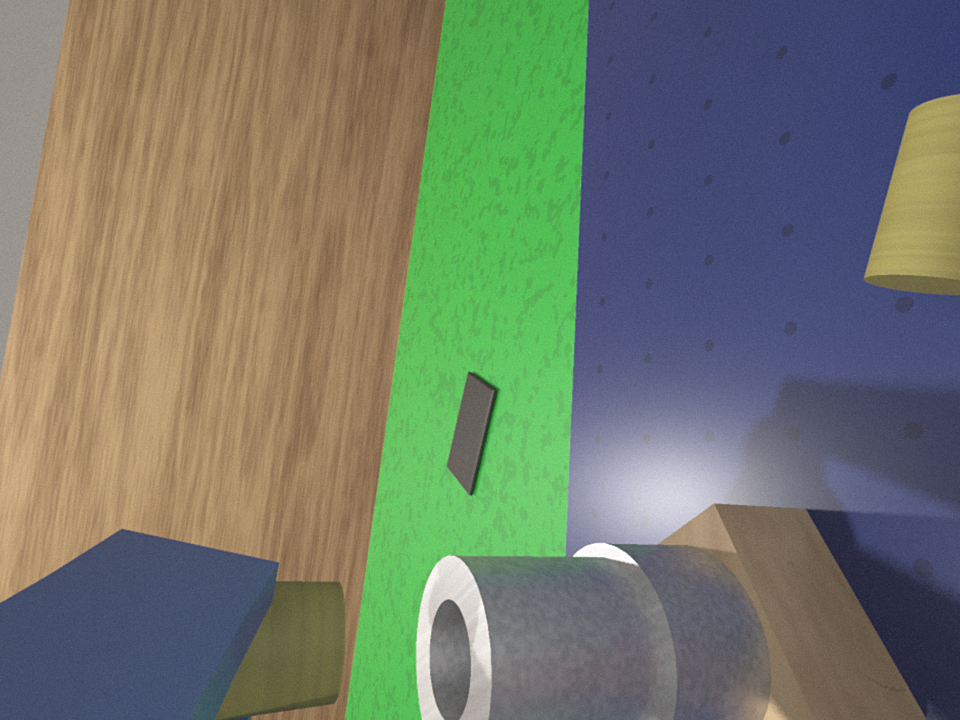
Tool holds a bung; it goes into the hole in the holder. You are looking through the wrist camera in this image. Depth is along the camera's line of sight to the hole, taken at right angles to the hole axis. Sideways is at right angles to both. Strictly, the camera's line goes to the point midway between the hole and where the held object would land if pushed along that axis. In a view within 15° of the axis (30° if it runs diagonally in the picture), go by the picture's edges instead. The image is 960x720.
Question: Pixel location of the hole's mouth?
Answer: (448, 658)
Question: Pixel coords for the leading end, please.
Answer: (335, 640)
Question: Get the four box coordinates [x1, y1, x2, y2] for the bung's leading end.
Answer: [326, 581, 345, 703]
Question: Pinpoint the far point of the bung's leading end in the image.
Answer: (326, 641)
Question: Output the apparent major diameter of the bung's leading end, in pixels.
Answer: 122
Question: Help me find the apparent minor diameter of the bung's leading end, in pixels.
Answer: 19
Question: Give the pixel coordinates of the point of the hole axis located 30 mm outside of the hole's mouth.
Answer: (198, 676)
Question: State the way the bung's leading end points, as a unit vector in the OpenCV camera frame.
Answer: [0.92, 0.11, 0.37]
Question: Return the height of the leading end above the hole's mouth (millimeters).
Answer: 15.6
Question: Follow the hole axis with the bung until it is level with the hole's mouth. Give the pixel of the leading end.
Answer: (455, 634)
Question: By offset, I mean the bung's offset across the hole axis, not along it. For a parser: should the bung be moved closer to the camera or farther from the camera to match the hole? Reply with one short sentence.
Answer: It should be moved farther from the camera.
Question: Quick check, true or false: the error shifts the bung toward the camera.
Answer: True
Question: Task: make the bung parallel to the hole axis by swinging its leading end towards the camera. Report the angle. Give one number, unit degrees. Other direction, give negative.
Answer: -3
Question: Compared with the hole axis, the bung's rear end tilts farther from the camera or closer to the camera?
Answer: Farther
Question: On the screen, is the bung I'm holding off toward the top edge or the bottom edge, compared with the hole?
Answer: top
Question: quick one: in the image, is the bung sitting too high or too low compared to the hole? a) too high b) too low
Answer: a
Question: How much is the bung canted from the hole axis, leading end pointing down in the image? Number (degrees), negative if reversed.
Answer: -1
